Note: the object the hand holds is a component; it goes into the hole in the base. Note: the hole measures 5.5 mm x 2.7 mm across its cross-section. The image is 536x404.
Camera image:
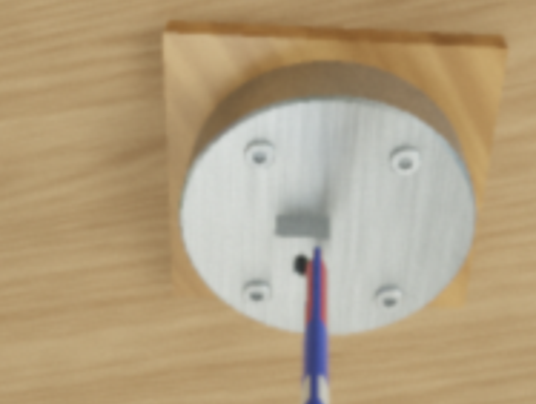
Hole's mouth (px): x=301, y=265
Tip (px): x=317, y=256
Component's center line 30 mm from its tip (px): x=315, y=372
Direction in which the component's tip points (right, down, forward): [0.02, -0.36, 0.93]
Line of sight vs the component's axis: 35°
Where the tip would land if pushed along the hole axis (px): x=317, y=250

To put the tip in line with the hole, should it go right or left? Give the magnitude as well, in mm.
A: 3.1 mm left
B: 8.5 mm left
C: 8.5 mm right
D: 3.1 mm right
A

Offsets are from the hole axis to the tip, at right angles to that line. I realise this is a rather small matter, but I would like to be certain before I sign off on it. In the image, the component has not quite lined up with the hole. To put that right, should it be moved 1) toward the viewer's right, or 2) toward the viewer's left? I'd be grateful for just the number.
2

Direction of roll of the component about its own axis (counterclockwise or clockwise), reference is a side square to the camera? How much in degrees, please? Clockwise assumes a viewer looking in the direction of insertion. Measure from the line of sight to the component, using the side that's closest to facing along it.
Hard to tell from this view: probably between 28° clockwise and 7° counterclockwise. A closer look or another angle would help.

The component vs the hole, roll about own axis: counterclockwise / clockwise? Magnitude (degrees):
Can't tell exactly from this view: somewhere between 4° clockwise and 31° counterclockwise. A closer look or another angle would help.

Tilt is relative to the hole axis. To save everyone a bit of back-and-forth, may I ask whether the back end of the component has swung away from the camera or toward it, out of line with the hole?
Toward

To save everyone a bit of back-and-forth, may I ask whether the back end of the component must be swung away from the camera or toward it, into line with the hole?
Away

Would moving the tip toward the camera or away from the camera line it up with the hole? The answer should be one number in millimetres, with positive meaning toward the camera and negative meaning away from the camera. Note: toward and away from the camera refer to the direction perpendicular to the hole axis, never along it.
-3.9

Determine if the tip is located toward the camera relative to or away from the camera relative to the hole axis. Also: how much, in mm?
Toward, 3.9 mm

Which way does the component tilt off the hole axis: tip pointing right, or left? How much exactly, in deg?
Right, 1°
